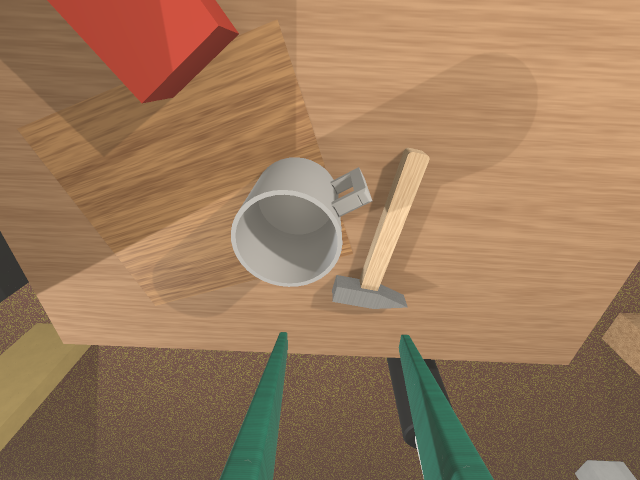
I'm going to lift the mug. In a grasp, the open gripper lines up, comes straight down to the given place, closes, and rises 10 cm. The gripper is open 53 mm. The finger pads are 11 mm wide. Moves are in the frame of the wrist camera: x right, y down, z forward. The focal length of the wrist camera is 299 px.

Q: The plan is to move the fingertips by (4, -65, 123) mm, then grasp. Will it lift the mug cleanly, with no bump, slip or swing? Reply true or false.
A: true

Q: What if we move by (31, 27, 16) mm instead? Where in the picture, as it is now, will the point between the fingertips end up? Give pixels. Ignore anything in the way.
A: (400, 381)

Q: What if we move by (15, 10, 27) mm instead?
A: (366, 340)

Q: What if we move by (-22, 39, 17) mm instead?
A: (299, 401)
